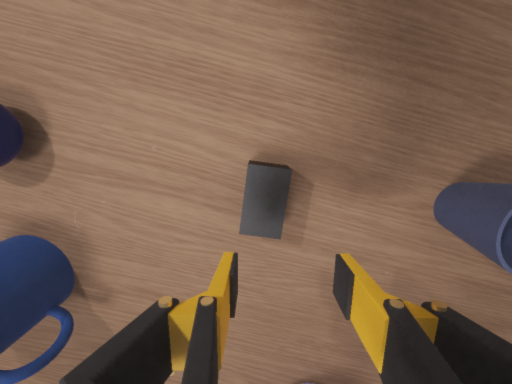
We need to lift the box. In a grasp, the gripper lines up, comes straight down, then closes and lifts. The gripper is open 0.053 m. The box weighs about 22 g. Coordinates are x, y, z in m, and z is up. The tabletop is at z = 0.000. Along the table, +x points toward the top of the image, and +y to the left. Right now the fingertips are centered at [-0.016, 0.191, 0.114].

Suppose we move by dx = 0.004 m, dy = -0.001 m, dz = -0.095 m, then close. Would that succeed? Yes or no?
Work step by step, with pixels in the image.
Open fingertips: [246, 213] and [303, 214]
Their height above the table: 0.019 m
Way in: a finger hits the box at [245, 232].
Answer: No

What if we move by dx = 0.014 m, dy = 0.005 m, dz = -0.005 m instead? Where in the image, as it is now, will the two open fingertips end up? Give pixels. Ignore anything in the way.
[229, 244] and [324, 245]

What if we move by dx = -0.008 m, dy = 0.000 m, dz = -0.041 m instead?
[242, 251] and [315, 252]

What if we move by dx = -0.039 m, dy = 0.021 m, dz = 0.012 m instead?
[198, 349] and [297, 350]

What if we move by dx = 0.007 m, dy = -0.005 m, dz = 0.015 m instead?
[245, 275] and [354, 277]

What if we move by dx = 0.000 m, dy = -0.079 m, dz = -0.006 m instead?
[375, 266] and [467, 268]

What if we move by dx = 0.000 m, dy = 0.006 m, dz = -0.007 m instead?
[228, 265] and [320, 267]

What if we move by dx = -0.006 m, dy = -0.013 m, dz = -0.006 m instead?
[261, 275] and [352, 276]

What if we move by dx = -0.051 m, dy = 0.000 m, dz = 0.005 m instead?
[238, 356] and [330, 357]
